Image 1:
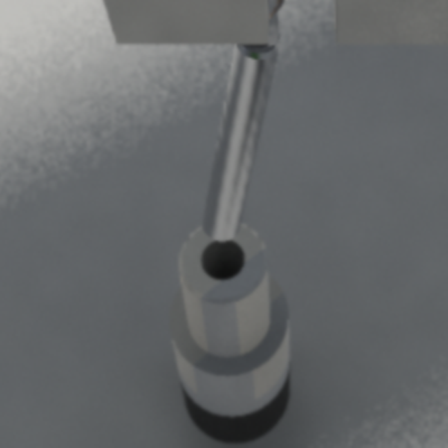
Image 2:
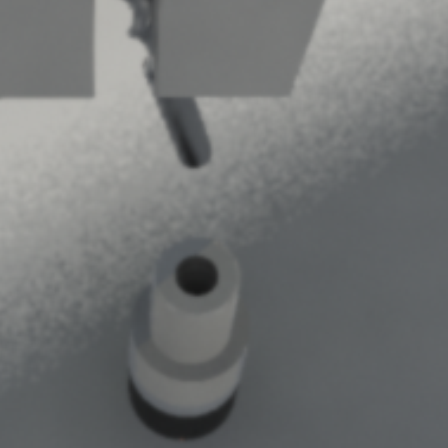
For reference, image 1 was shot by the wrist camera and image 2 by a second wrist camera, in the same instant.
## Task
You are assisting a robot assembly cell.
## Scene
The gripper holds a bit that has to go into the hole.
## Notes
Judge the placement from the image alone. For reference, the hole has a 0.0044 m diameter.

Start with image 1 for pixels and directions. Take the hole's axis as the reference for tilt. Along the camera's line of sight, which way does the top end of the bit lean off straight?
Away from the camera

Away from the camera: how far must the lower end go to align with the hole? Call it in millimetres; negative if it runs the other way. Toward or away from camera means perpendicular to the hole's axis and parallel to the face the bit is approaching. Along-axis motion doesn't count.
+5.3

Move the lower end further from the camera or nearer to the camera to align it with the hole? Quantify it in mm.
Further, 5.3 mm

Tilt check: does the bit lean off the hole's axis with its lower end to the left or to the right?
Left
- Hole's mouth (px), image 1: (223,259)
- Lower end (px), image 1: (220,226)
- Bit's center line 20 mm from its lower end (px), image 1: (251,73)
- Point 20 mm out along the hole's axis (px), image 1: (212,160)
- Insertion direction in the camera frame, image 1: [0.00, 0.65, 0.76]
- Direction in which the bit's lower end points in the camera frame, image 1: [-0.16, 0.75, 0.64]
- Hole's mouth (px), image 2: (196,275)
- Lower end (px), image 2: (195,152)
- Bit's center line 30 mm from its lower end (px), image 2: (151,38)
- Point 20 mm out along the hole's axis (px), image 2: (207,192)
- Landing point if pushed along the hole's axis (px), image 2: (186,228)
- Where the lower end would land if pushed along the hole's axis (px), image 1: (229,309)
